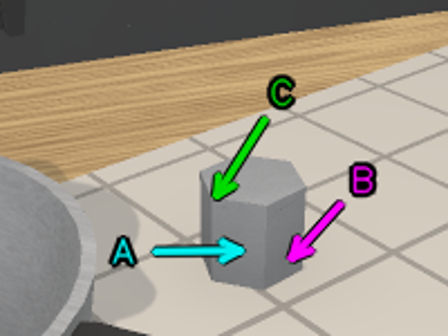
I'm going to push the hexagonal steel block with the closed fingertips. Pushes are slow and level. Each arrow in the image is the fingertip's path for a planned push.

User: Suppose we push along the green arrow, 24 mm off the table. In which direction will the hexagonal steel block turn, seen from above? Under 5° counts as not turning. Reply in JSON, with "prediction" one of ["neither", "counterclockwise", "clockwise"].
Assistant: {"prediction": "counterclockwise"}

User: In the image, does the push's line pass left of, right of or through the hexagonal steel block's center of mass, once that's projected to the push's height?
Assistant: Left of it

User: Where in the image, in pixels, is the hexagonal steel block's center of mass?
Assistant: (251, 220)
